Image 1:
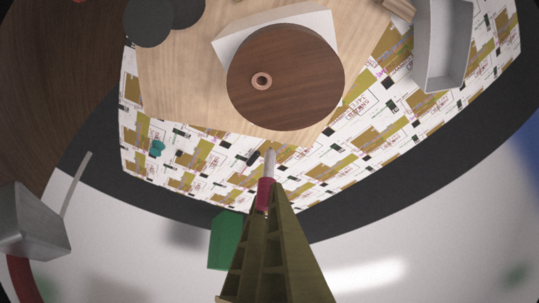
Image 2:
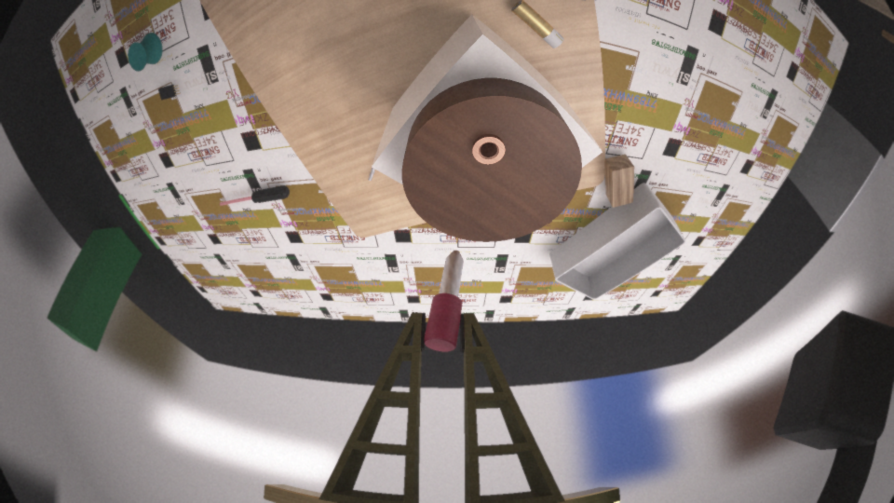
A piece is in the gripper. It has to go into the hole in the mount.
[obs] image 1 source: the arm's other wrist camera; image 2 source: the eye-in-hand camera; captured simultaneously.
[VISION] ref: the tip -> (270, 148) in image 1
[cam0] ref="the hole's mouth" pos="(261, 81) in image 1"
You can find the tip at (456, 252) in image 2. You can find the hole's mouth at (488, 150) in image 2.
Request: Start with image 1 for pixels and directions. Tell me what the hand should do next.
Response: Swing the piece's rear end 4 degrees right and 7 degrees closer to the camera, pivoting on its tip. Shift the piece 10 mm left and 27 mm closer to the camera. Then push it straight in.
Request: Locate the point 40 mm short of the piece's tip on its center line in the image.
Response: (265, 197)
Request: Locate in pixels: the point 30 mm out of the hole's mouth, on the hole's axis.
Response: (259, 100)
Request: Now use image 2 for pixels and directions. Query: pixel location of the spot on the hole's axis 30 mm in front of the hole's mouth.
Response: (494, 183)
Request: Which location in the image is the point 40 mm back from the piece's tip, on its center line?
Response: (442, 328)
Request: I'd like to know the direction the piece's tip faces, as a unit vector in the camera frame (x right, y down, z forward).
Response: [0.14, -0.77, 0.63]
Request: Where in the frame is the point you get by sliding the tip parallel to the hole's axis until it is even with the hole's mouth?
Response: (455, 182)
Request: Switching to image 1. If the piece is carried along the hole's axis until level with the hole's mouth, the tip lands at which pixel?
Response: (270, 106)
